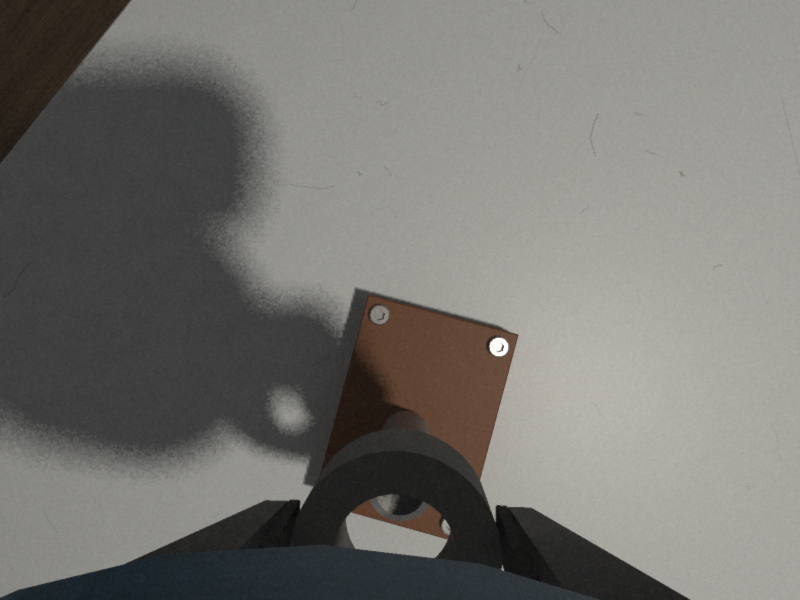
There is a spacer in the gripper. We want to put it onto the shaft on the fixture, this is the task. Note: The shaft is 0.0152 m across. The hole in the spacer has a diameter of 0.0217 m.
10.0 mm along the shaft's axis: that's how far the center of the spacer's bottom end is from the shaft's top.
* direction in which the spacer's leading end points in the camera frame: [0.03, 0.01, 1.00]
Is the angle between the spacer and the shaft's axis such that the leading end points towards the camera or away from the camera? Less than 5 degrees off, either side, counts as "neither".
neither
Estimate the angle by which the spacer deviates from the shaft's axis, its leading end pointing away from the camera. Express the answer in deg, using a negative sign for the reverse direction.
0
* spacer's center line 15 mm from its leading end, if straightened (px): (395, 549)
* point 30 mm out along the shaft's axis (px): (394, 547)
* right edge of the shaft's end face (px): (425, 492)
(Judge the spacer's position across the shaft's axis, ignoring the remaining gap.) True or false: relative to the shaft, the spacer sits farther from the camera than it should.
True
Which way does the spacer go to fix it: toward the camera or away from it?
Toward the camera, 2.5 mm.
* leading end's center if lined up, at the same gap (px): (398, 505)
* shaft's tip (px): (400, 490)
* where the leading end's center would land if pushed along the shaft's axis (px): (400, 501)
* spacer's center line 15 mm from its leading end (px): (395, 549)
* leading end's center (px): (398, 518)
